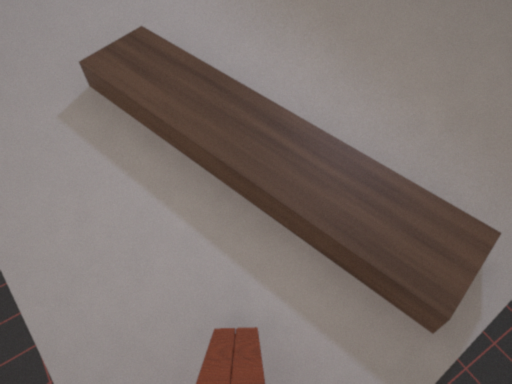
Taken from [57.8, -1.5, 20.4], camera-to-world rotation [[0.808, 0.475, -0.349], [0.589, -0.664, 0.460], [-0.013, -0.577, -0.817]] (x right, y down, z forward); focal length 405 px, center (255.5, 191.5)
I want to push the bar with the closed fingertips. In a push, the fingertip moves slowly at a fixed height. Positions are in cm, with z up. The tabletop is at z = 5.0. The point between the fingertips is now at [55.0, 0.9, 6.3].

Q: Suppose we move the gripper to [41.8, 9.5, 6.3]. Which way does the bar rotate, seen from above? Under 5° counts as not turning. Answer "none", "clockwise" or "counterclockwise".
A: clockwise

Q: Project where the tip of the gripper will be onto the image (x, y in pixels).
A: [142, 68]

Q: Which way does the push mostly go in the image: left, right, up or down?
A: up
